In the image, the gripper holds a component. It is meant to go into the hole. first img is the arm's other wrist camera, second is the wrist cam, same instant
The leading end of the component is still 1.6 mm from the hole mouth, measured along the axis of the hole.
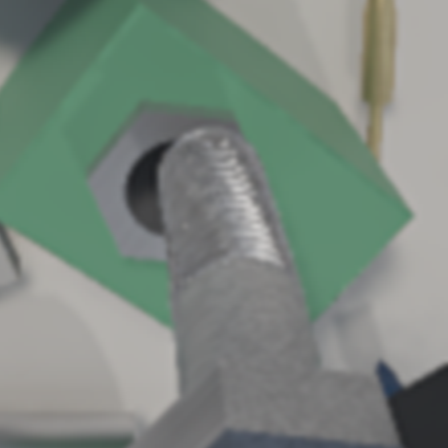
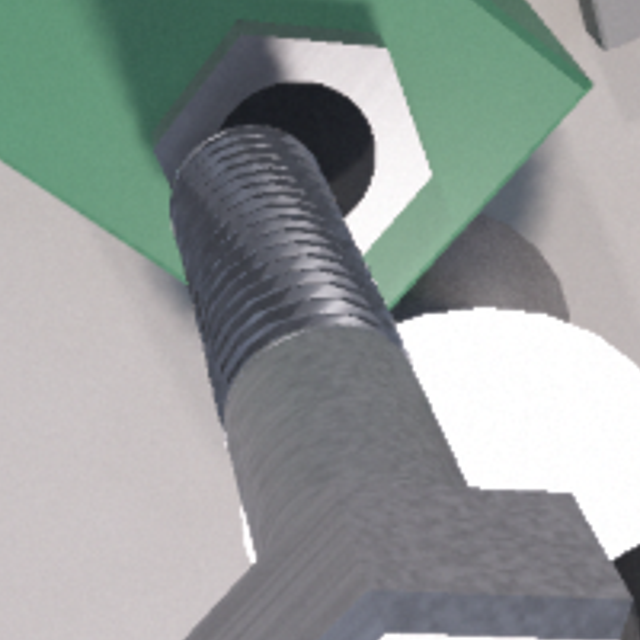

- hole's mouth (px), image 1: (178, 190)
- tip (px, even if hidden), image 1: (211, 175)
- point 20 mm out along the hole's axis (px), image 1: (191, 238)
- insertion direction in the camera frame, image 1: [0.00, -0.56, 0.83]
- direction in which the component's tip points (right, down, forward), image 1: [0.06, -0.55, 0.83]
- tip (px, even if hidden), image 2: (246, 197)
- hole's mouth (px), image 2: (293, 162)
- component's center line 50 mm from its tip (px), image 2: (318, 402)
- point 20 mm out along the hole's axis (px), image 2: (311, 228)
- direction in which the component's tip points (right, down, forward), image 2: [-0.06, -0.57, 0.82]
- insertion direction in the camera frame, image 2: [0.00, -0.56, 0.83]
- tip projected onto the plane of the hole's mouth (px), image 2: (245, 192)
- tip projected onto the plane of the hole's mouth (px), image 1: (210, 171)
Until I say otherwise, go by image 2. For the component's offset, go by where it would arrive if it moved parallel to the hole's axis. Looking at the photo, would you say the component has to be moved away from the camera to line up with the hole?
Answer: No
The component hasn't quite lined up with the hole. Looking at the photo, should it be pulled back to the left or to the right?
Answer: It should be pulled back to the right.
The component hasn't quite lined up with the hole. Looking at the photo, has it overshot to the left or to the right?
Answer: It has overshot to the left.
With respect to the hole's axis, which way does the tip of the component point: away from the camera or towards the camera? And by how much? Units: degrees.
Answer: towards, 2°
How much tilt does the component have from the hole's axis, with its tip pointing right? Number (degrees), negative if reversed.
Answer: -3
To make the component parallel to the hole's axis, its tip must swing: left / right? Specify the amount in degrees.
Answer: right, 3°
